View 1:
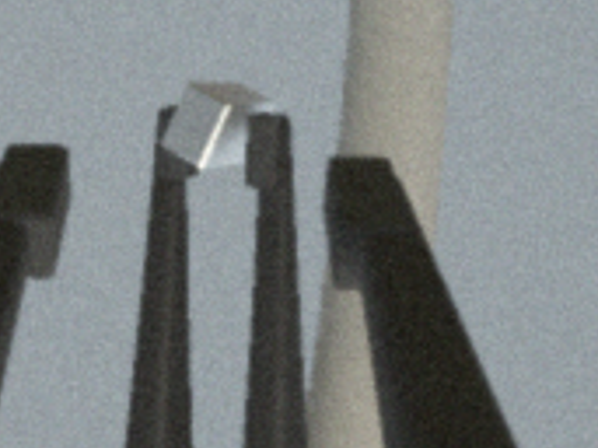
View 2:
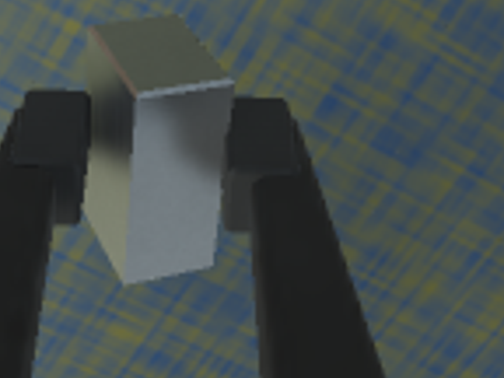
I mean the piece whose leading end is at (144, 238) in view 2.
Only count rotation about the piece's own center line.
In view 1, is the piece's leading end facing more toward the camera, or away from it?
toward
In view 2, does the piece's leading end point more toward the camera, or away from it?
away
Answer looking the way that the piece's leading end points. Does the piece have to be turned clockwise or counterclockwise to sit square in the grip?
clockwise
